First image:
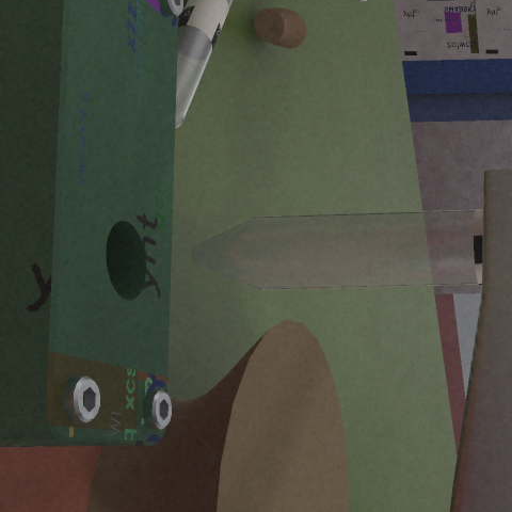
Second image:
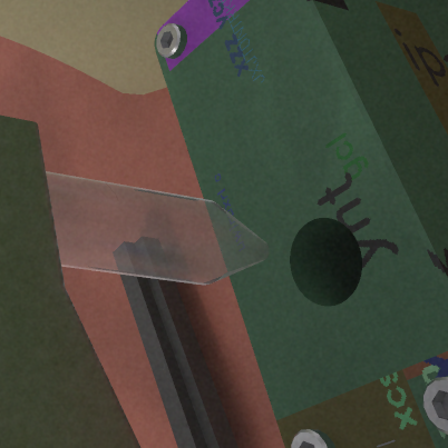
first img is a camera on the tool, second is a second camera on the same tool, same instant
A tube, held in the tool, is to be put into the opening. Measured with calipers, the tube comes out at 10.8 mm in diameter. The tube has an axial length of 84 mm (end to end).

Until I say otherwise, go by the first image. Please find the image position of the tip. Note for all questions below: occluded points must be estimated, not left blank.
(195, 255)
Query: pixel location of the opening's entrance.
(126, 260)
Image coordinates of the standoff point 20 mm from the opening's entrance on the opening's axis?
(260, 258)
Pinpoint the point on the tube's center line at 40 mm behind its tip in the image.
(464, 247)
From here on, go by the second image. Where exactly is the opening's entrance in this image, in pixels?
(324, 261)
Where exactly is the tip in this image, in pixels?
(261, 250)
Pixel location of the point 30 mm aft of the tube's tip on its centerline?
(70, 221)
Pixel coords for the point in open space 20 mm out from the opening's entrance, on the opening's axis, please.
(209, 243)
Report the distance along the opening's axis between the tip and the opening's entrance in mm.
10.6 mm
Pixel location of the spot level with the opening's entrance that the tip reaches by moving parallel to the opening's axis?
(320, 259)
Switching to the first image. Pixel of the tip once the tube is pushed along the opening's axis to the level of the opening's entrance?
(125, 256)
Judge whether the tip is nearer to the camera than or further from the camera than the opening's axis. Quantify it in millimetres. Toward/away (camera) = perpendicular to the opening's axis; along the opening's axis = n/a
nearer, 0.4 mm
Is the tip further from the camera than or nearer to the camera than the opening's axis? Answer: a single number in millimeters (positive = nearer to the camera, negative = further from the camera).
0.4
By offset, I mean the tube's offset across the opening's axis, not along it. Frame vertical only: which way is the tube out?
Toward the top
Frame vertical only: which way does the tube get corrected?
Toward the bottom
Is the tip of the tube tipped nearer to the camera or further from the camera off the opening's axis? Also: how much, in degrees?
0 degrees
